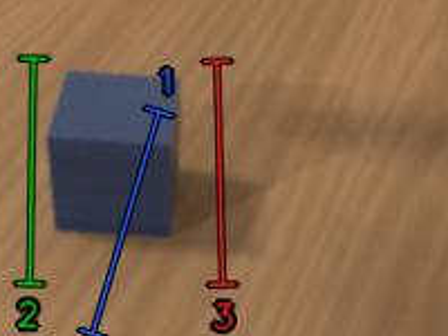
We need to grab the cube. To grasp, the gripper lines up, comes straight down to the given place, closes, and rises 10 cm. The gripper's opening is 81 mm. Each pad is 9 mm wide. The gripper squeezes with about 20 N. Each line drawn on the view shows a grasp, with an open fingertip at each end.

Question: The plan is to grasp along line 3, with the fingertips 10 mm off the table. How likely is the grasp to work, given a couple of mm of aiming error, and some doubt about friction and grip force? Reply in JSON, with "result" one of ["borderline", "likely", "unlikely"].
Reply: {"result": "unlikely"}
